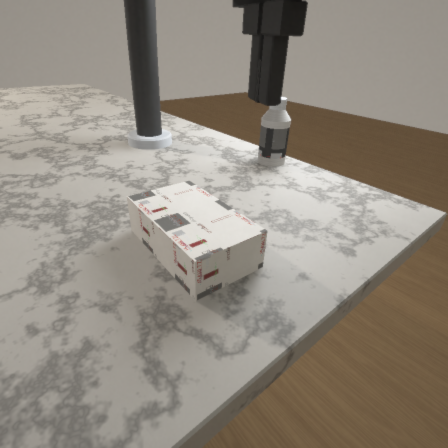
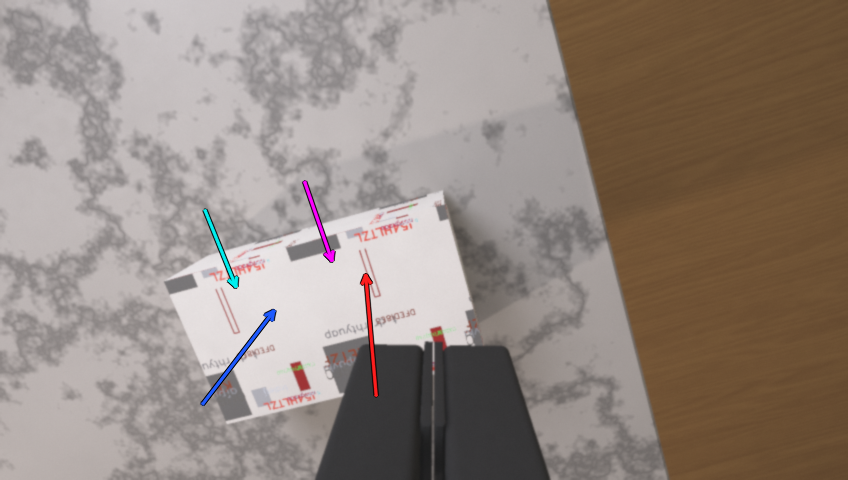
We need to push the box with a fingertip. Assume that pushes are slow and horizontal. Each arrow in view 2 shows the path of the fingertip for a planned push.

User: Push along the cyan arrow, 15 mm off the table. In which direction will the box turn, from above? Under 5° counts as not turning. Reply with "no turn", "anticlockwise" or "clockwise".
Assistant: anticlockwise
